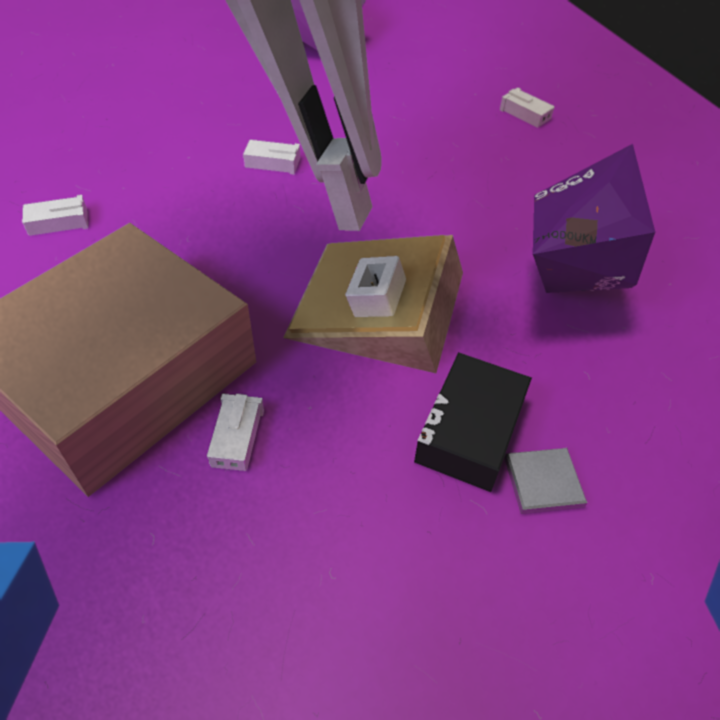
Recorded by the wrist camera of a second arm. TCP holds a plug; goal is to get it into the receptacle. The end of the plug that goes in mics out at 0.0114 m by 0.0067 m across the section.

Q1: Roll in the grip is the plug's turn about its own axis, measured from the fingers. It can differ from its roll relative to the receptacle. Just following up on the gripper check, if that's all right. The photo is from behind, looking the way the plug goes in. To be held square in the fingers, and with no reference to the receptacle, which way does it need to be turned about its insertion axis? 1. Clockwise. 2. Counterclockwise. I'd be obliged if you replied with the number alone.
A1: 2

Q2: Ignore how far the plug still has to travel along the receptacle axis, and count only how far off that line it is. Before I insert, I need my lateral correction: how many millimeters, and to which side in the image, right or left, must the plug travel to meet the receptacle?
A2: 1.4 mm, left

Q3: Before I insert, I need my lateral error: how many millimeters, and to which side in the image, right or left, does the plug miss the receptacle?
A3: 1.4 mm, right

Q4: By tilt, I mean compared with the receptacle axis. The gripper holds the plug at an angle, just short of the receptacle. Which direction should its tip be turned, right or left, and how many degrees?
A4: Right, 3 degrees

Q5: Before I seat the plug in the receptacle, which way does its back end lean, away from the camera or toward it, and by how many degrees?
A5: Toward the camera, by 2 degrees.

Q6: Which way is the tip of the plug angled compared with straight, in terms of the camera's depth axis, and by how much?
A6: Away from the camera, 2°

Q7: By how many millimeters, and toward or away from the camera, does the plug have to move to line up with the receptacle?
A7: 10.5 mm away from the camera.

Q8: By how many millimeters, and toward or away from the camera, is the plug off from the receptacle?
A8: 10.5 mm toward the camera.

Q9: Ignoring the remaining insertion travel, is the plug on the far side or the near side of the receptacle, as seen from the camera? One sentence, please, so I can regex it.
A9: It is on the near side.

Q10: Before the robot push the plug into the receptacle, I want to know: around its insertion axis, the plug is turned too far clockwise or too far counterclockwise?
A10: Too far clockwise

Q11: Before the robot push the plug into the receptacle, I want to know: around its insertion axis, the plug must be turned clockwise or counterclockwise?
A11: Counterclockwise

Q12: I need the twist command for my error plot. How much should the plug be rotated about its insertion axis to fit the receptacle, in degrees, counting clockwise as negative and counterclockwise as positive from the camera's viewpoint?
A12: 5°
